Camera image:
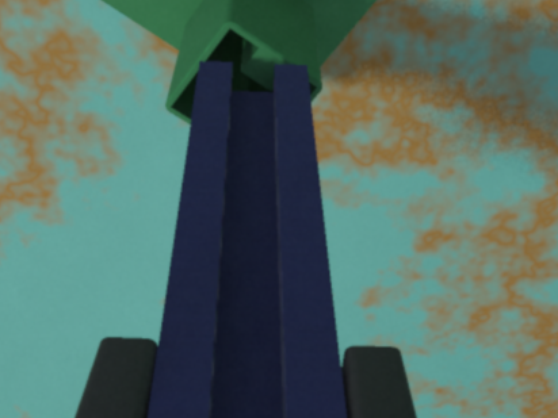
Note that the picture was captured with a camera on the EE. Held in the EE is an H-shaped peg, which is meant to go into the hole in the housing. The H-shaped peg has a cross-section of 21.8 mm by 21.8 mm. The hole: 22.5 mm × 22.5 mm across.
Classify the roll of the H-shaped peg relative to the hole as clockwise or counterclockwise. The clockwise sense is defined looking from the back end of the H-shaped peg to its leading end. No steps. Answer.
counterclockwise
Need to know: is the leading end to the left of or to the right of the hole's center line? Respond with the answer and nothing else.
right
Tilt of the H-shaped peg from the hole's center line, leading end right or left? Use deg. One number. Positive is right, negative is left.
-0.9
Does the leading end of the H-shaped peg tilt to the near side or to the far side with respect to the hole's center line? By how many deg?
1.4 degrees to the near side
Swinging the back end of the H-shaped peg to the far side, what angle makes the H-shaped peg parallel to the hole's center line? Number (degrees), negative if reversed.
-1.4
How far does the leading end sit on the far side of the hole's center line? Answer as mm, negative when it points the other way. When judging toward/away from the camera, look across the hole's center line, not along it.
1
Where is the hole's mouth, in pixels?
(243, 97)
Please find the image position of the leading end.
(251, 107)
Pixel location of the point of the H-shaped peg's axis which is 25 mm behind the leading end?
(250, 174)
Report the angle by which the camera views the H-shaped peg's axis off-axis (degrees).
29.5
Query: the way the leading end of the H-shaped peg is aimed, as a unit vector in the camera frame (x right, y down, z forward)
[-0.02, -0.56, 0.82]
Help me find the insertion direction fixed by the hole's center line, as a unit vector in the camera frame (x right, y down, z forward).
[-0.01, -0.54, 0.84]
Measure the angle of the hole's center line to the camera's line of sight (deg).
27.3
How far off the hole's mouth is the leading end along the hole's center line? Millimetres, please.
3 mm
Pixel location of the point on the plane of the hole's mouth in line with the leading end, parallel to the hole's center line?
(252, 102)
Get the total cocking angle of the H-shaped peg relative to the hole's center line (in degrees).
1.7
